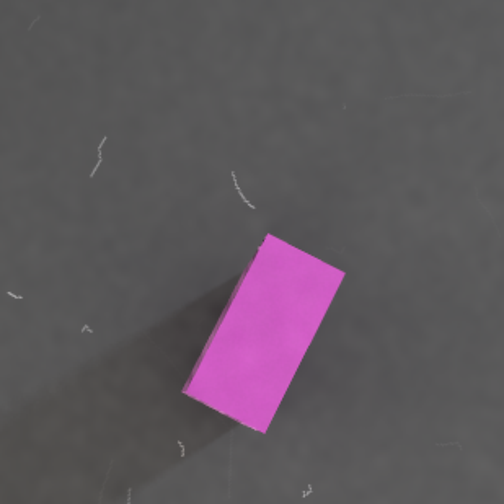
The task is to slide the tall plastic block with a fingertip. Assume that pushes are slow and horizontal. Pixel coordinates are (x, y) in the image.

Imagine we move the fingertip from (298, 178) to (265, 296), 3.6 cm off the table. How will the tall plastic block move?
It slides along with almost no turn.
